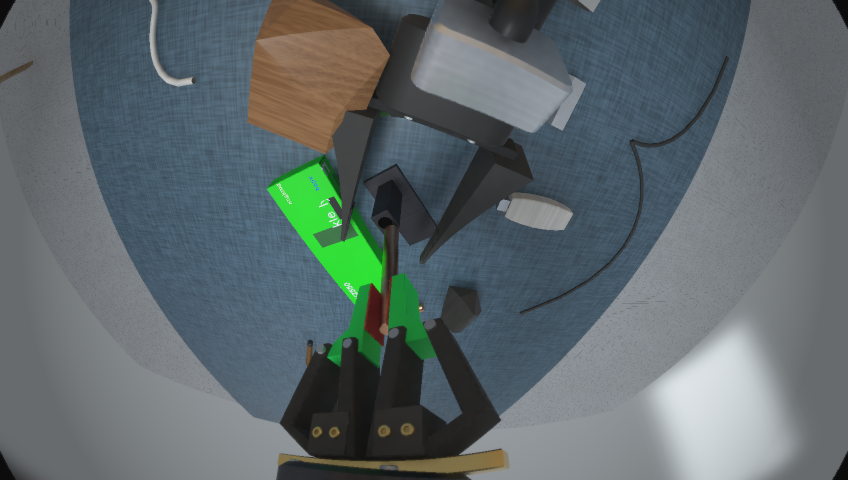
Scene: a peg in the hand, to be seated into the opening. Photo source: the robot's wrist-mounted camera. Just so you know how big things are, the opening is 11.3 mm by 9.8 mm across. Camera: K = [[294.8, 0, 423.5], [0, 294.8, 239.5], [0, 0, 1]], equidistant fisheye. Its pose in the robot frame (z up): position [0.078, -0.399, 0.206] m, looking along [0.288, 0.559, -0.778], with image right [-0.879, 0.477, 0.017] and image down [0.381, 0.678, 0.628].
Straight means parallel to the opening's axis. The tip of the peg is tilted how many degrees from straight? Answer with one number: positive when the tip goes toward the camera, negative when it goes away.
-3°
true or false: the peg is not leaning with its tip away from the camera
false
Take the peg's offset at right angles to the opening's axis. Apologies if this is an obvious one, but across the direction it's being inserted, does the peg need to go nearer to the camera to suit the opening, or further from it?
nearer
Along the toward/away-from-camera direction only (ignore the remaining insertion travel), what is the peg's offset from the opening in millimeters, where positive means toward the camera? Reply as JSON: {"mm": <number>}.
{"mm": -2.6}
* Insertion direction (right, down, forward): [-0.02, -0.63, 0.78]
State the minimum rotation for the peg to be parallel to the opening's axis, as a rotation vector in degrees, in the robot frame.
[-1, 4, 0]
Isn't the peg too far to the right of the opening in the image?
Yes
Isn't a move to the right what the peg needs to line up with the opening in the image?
No
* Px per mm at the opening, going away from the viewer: 1.2
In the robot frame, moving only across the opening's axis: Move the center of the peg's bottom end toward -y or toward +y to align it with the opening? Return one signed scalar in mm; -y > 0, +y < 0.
5.1
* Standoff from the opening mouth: 3.5 mm
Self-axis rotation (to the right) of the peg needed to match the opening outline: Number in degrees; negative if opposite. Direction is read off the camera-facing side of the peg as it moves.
-5
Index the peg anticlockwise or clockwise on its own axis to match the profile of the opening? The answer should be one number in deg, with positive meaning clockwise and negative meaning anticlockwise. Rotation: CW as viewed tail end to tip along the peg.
-5
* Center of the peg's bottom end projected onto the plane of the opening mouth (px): [392, 227]
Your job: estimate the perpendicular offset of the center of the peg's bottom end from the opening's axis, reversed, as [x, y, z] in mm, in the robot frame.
[2.1, -5.1, 0.0]
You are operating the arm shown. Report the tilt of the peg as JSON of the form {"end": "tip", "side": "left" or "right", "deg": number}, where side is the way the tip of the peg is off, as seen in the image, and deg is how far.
{"end": "tip", "side": "left", "deg": 2}
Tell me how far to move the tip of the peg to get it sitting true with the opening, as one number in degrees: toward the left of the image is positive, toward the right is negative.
-2°
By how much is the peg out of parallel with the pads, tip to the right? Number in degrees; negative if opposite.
-4
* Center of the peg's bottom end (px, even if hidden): [391, 230]
